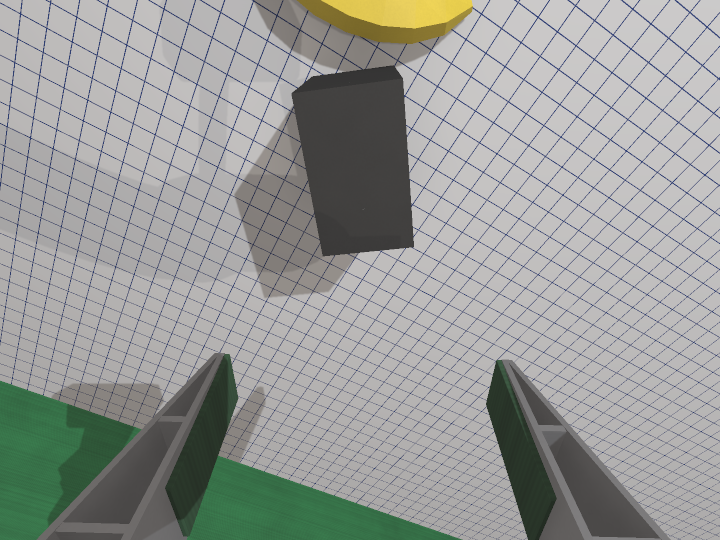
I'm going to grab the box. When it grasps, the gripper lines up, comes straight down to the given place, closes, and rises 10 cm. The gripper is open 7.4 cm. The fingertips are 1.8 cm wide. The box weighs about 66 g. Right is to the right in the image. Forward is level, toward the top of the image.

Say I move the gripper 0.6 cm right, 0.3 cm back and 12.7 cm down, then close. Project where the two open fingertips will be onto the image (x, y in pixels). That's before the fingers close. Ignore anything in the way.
[310, 216] and [443, 218]

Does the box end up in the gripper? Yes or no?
Yes
